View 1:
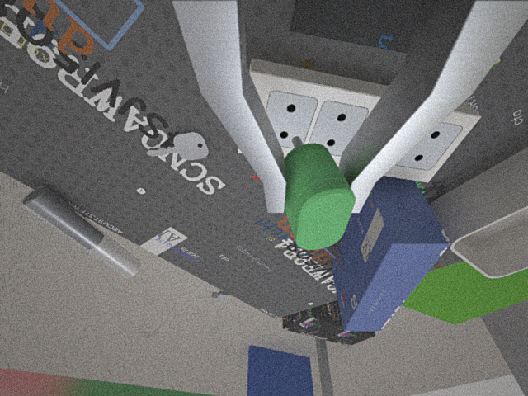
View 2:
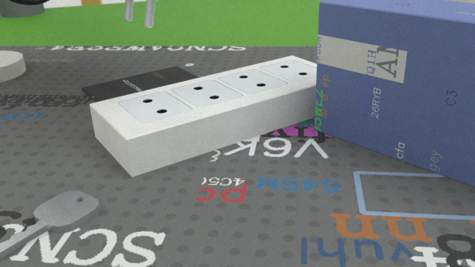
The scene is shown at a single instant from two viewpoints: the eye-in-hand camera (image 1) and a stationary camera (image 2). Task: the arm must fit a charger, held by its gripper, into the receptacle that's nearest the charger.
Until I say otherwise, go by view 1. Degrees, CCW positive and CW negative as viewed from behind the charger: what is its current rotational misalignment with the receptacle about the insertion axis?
11°

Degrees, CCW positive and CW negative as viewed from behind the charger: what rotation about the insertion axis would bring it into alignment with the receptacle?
-11°

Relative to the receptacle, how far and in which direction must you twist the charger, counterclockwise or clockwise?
Twist it 11° clockwise.

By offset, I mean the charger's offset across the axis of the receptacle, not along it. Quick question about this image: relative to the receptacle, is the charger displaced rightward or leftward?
It's displaced rightward.

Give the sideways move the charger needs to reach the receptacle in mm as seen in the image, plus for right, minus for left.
-1.4 mm

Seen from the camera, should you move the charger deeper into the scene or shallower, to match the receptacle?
Deeper

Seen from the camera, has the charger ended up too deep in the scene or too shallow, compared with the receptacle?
Too shallow

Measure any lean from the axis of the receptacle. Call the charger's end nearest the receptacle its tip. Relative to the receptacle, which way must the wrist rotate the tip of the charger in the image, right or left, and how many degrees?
Right, 11 degrees

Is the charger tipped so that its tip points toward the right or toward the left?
Its tip points toward the left.

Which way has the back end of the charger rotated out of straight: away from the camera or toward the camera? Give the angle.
Away from the camera, 4°

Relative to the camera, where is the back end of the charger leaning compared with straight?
Away from the camera

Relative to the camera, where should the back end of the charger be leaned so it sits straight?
Toward the camera
